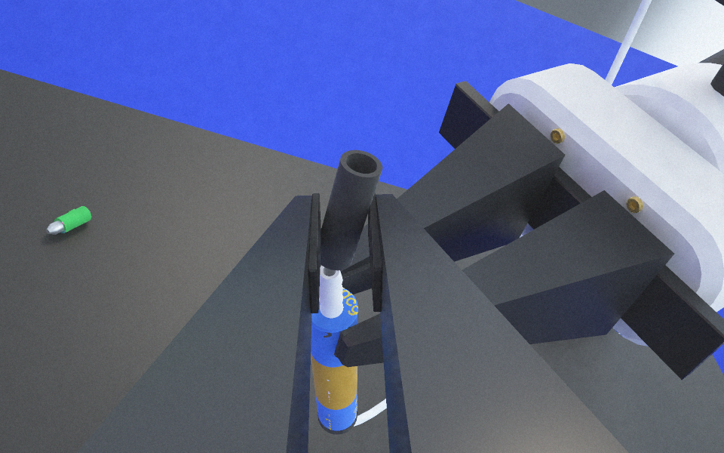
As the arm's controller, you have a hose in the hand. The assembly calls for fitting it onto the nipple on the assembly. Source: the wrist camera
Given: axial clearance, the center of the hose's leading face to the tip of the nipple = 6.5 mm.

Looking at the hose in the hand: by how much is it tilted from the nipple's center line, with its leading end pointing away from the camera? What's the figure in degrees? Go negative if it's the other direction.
-11
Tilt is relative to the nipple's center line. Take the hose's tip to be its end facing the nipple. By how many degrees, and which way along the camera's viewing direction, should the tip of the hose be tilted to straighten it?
11° away from the camera
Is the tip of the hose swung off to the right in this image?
No.
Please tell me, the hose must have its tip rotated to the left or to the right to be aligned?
To the right.
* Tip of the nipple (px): (329, 270)
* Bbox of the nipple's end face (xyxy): [319, 262, 339, 279]
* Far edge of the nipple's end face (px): (329, 262)
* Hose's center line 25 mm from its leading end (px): (358, 173)
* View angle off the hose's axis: 46 degrees
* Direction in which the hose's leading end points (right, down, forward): [-0.23, 0.72, 0.65]
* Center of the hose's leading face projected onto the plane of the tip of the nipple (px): (334, 272)
